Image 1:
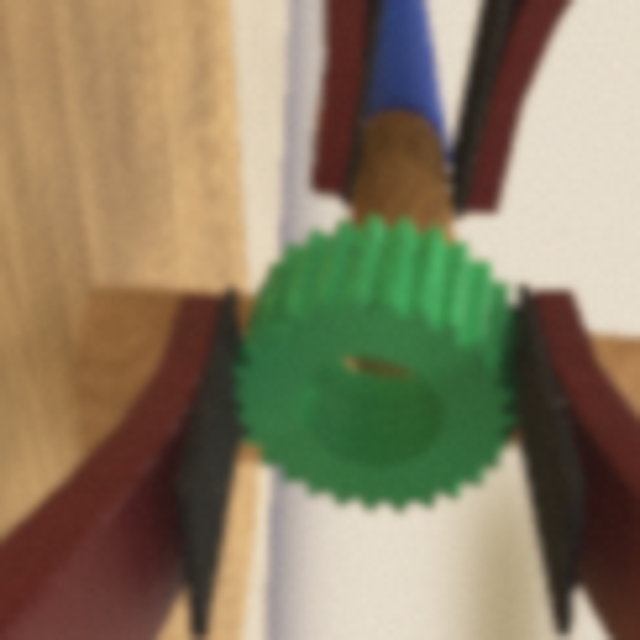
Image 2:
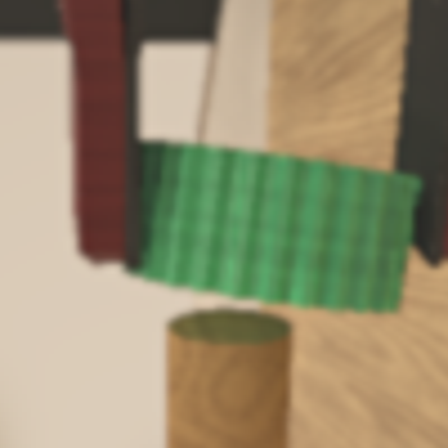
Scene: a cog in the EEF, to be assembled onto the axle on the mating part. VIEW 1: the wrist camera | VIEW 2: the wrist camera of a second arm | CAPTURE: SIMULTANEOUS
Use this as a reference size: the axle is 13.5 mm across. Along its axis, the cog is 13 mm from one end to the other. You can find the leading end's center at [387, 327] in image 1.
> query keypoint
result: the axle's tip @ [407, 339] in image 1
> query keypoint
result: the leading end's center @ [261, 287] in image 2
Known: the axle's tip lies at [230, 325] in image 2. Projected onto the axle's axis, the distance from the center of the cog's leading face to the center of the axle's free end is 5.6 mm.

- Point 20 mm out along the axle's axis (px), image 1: [412, 445]
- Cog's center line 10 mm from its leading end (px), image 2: [275, 190]
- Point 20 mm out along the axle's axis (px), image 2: [234, 139]
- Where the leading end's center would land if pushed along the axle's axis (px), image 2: [259, 339]
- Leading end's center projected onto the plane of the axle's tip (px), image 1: [387, 300]

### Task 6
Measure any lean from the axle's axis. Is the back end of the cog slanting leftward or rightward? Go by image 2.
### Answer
It slants rightward.

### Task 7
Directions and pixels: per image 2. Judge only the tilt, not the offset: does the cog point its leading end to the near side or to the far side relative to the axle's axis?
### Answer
Near side

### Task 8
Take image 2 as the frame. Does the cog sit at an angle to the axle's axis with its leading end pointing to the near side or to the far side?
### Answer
Near side

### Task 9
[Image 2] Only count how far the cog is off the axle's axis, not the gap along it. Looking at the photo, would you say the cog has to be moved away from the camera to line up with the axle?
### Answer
Yes

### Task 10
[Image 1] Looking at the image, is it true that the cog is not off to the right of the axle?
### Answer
Yes

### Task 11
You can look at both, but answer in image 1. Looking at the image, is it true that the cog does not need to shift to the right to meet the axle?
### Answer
No
